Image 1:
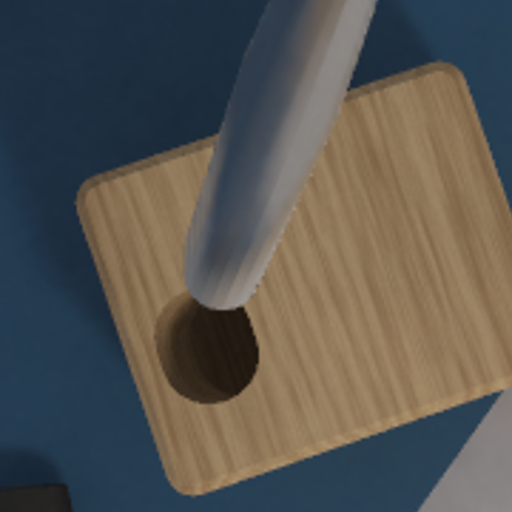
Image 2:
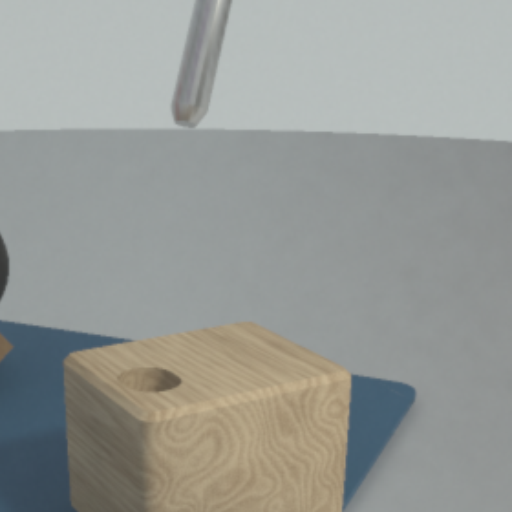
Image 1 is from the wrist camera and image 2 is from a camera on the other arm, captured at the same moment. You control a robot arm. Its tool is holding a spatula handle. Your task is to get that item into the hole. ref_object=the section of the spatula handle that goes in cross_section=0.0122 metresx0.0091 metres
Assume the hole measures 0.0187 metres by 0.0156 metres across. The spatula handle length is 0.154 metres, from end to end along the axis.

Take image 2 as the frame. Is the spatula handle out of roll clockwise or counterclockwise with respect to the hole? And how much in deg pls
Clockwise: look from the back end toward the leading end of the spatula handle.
Clockwise, 19 deg
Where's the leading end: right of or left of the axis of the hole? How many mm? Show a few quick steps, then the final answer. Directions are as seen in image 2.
Leading end at (185, 124), hole at (149, 379)
Gap along the axis ≈ 65.9 mm
Pushed straight in, it lands at (184, 363)
Its miss has a component of 35.1 px right
Scale that way ≈ 3.69 px/mm
Offset = 35.1 / 3.69 = 9.5 mm
Answer: Right, 9.5 mm
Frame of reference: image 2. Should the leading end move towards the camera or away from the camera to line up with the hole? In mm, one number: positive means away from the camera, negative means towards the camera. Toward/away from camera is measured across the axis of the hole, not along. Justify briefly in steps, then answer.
Leading end at (185, 124), hole at (149, 379)
Gap along the axis ≈ 65.9 mm
Pushed straight in, it lands at (184, 363)
Its miss has a component of 15.5 px away from the camera
Scale that way ≈ 1.3 px/mm
Offset = 15.5 / 1.3 = 11.9 mm
Answer: -11.9
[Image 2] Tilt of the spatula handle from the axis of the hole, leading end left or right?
Left
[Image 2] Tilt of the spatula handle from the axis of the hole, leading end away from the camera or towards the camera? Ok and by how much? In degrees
Towards, 19 deg
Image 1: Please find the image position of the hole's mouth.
(206, 345)
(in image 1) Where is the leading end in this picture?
(218, 271)
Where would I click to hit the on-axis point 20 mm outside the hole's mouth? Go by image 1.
(186, 348)
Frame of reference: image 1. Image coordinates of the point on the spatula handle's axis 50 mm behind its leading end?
(278, 118)
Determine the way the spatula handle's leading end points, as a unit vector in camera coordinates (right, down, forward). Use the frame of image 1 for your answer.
[-0.30, 0.32, 0.90]
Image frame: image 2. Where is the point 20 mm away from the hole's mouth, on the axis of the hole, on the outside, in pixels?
(148, 307)
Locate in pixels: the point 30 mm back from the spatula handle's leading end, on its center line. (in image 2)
(209, 17)
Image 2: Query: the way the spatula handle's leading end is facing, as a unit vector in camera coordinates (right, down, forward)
[-0.20, 0.98, 0.06]
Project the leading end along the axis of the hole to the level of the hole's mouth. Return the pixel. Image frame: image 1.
(278, 281)
